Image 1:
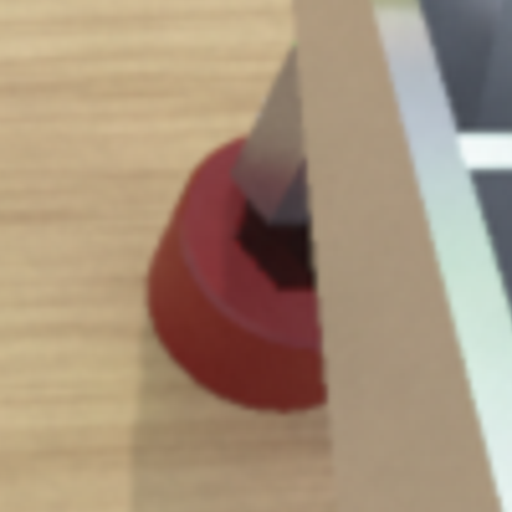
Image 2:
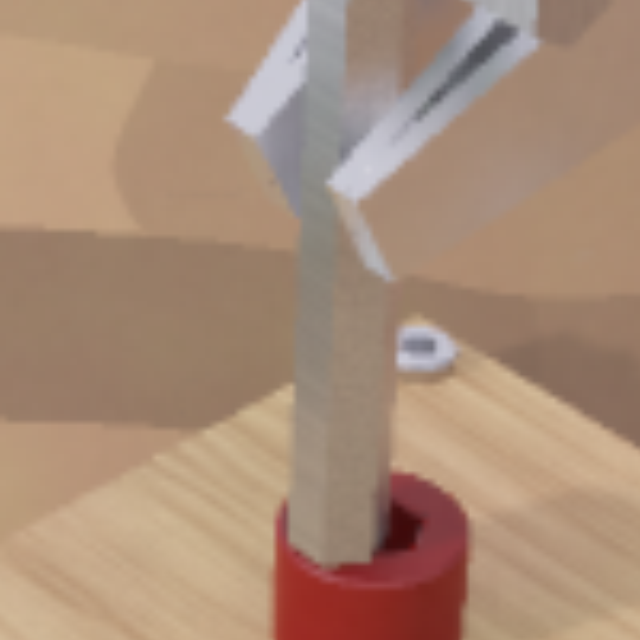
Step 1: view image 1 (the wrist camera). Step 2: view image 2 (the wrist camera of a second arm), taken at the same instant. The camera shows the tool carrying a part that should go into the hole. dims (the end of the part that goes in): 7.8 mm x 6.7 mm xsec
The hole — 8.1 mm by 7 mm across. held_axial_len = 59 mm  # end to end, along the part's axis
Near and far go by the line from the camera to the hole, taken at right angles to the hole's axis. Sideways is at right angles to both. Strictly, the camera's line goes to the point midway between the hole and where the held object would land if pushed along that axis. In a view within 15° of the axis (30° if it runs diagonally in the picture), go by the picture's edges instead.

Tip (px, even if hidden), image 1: (289, 178)
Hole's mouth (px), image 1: (300, 234)
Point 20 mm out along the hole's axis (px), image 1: (389, 74)
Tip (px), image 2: (337, 541)
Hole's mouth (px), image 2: (373, 523)
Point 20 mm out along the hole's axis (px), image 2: (385, 305)
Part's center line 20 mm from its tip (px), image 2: (348, 323)
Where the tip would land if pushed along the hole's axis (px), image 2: (337, 543)
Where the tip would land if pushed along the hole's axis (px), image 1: (288, 179)
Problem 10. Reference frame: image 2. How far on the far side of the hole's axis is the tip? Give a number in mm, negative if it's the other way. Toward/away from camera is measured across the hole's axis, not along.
-2.7
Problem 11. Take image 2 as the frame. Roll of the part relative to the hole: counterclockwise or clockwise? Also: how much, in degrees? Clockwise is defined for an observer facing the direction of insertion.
3 degrees clockwise
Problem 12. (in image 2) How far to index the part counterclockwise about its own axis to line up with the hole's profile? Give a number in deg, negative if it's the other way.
3
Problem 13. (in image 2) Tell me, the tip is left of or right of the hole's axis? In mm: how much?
2.7 mm left
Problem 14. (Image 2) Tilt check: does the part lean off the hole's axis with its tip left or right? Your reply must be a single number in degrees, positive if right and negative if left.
0
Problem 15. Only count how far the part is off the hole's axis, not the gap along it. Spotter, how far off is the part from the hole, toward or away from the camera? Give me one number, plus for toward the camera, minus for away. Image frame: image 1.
-3.1 mm
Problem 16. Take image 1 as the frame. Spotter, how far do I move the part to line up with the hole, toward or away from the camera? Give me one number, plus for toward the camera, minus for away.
+3.1 mm
